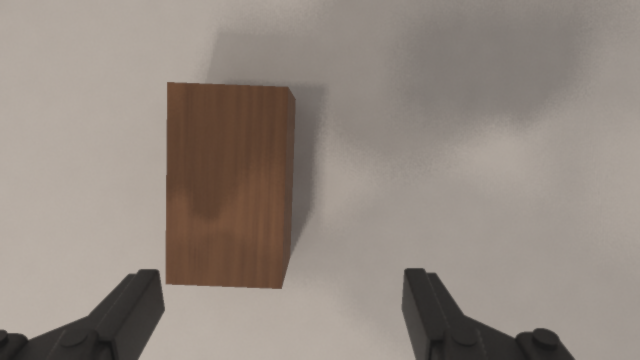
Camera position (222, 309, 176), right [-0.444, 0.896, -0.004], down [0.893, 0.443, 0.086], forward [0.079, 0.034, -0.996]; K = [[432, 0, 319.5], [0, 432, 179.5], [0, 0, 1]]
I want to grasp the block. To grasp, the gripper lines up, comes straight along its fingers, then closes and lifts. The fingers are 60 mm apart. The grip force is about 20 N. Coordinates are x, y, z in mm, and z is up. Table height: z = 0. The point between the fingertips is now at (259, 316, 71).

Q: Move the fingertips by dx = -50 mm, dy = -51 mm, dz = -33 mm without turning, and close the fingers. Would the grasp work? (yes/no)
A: no

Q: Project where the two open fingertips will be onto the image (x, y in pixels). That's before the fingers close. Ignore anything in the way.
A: (119, 43) and (311, 42)

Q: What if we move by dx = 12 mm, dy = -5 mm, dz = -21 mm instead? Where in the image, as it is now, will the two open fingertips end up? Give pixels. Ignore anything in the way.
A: (155, 293) and (354, 292)

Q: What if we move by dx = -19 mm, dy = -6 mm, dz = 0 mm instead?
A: (174, 213) and (417, 212)

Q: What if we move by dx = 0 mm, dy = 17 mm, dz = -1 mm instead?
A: (224, 317) and (460, 316)
